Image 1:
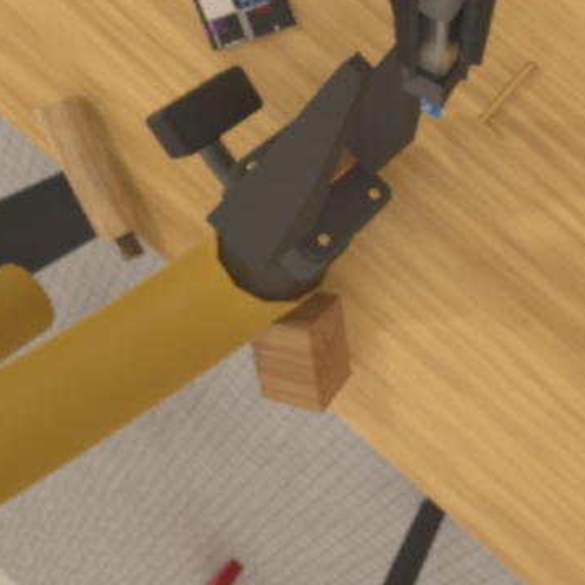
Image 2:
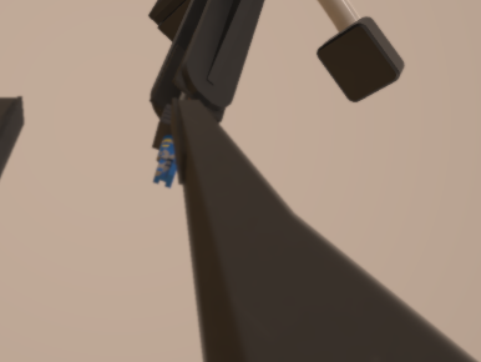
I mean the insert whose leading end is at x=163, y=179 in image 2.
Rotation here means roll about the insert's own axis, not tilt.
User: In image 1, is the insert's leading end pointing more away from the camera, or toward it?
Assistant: Away
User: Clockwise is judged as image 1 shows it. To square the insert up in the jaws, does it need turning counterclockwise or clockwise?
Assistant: Counterclockwise
